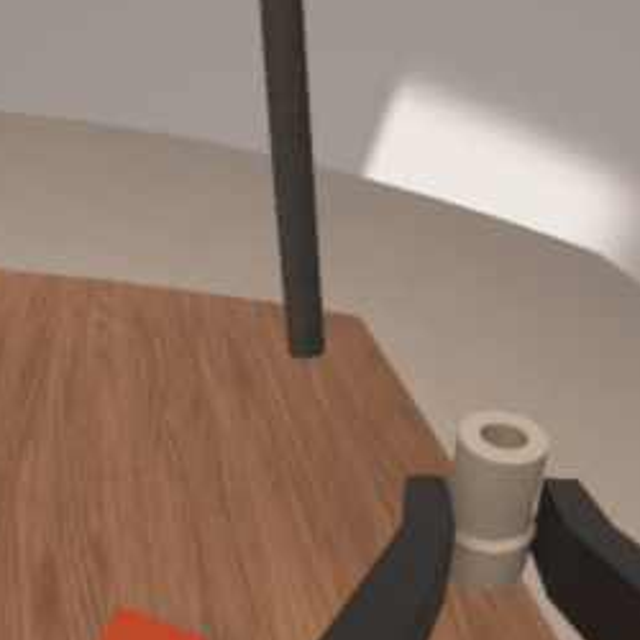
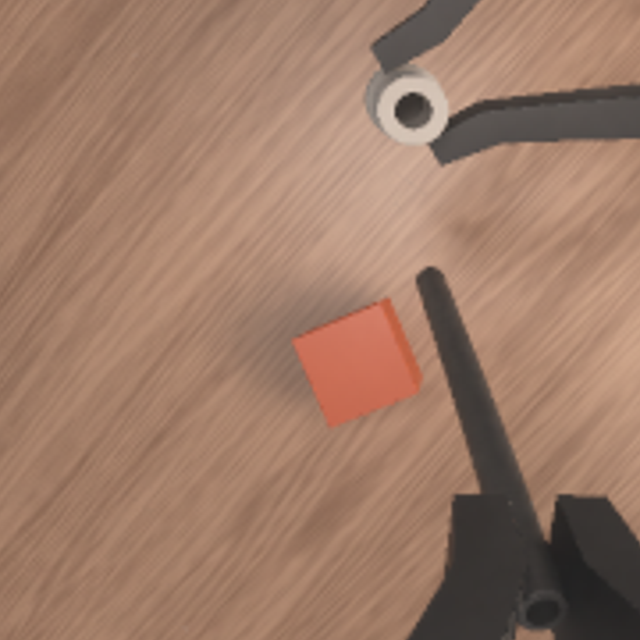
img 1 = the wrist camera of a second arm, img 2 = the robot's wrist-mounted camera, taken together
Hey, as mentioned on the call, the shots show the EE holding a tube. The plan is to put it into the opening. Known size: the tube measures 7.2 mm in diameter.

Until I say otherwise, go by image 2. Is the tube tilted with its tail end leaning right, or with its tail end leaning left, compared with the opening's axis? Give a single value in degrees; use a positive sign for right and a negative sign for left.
1
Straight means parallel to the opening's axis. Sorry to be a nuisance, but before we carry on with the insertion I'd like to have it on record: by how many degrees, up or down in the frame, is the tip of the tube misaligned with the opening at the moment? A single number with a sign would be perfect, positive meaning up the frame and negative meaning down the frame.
+4°
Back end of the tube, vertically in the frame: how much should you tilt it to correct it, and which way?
4°, up
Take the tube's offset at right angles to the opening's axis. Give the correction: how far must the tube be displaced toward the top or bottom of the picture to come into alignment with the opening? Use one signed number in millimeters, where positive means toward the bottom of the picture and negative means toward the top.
-40.4 mm
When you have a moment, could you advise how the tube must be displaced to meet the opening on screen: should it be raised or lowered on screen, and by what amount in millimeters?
Raised, 40.4 mm
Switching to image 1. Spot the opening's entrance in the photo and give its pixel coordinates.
(504, 434)
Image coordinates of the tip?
(306, 350)
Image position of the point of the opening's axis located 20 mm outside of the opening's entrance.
(522, 335)
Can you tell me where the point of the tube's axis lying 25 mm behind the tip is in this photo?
(297, 227)
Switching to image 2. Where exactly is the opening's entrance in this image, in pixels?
(413, 111)
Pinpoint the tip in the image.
(430, 280)
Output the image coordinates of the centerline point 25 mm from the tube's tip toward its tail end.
(445, 321)
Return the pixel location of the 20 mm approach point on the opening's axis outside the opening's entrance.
(422, 121)
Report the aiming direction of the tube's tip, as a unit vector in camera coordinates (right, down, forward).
[0.01, -0.53, 0.85]
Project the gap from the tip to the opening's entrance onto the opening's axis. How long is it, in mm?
7.1 mm
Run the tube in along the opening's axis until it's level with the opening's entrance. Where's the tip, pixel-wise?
(427, 272)
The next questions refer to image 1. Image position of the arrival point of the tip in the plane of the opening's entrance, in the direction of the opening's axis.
(306, 382)
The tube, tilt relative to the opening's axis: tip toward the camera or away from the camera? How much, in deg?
0°
